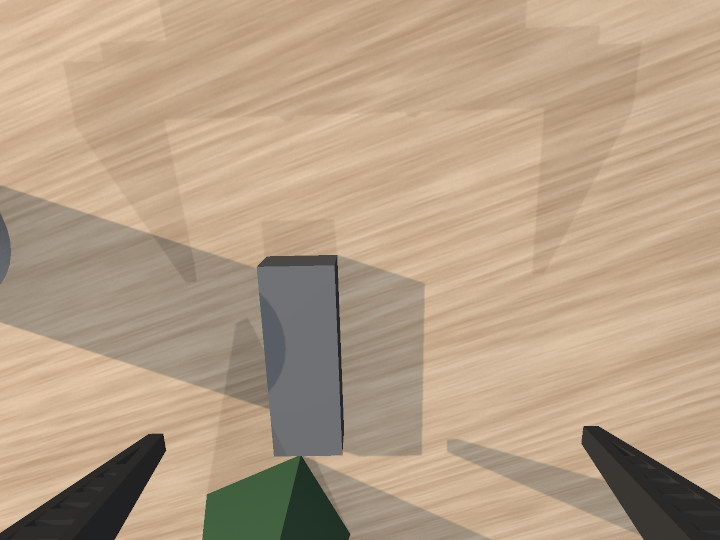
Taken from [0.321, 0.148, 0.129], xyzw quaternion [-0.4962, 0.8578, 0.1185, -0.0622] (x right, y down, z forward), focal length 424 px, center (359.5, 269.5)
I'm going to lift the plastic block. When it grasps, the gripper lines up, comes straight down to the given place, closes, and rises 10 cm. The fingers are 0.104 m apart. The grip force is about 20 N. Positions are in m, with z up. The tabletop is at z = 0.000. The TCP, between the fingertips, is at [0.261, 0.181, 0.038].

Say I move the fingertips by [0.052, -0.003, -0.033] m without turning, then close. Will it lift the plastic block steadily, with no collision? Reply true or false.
false

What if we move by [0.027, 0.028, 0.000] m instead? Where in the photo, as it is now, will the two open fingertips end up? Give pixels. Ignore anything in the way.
[7, 406] and [430, 398]

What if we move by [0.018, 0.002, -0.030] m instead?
[167, 339] and [504, 331]

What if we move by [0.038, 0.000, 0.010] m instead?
[33, 336] and [534, 325]

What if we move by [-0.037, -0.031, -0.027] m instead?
[347, 433] and [676, 427]
